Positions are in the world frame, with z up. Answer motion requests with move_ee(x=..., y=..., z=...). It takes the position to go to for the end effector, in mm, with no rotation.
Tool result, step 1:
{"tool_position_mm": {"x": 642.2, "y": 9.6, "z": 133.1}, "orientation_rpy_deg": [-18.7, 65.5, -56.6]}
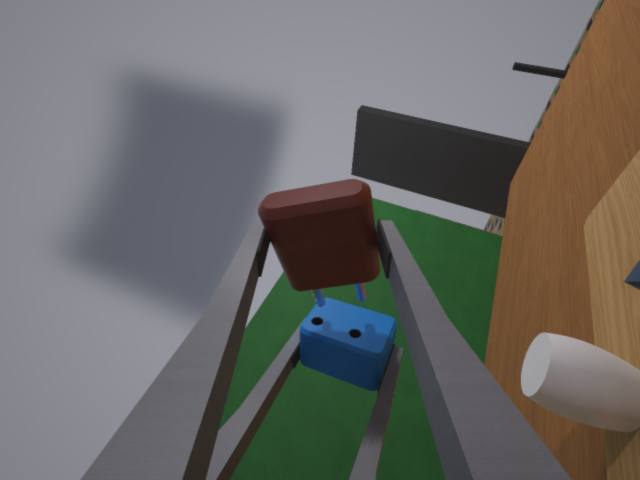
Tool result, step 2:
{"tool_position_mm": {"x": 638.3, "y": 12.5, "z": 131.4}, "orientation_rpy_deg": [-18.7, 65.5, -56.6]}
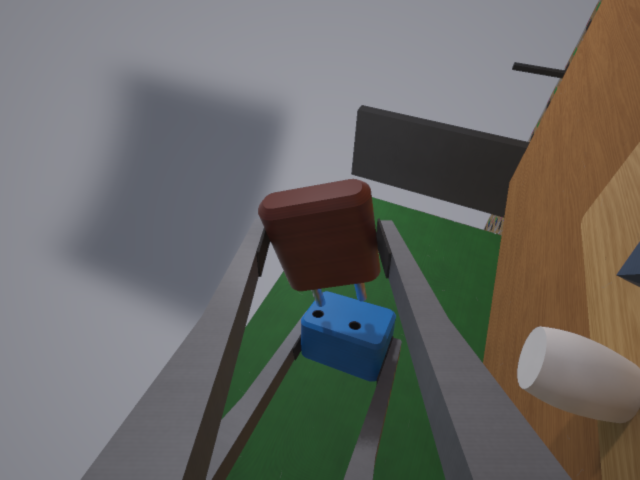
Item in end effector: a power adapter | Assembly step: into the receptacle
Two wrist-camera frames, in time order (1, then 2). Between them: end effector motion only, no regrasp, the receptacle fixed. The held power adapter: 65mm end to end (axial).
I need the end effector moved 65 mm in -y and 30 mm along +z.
move_ee(x=638.3, y=-52.5, z=161.4)
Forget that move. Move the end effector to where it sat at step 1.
move_ee(x=642.2, y=9.6, z=133.1)
